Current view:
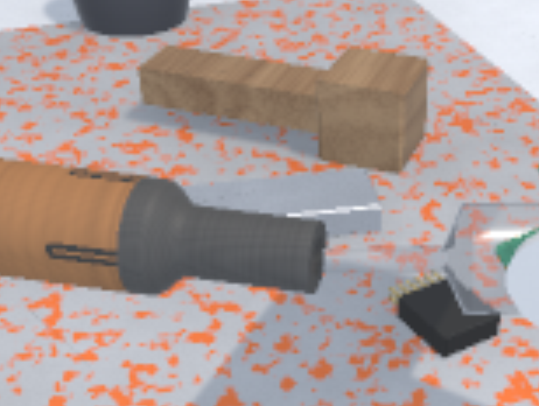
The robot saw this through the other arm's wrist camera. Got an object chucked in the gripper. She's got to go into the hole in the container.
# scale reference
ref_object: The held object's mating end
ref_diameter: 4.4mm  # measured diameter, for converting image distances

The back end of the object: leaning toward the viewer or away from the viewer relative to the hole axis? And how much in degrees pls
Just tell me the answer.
Away, 15°
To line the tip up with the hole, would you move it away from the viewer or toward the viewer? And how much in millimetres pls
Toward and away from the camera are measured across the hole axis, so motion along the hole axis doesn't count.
Hard to tell from this view: somewhere between 5 mm toward and 6 mm away. A closer look or another angle would help.
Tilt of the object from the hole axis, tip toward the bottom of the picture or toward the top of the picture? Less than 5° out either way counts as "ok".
Down
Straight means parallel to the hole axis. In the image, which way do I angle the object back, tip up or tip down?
Tip up
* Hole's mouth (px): (317, 257)
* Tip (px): (323, 260)
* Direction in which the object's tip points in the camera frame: [-0.99, 0.01, -0.13]
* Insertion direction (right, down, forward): [-0.98, -0.12, 0.13]
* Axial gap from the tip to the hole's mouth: 1 mm
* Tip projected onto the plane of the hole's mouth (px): (318, 260)
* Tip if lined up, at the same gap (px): (321, 257)
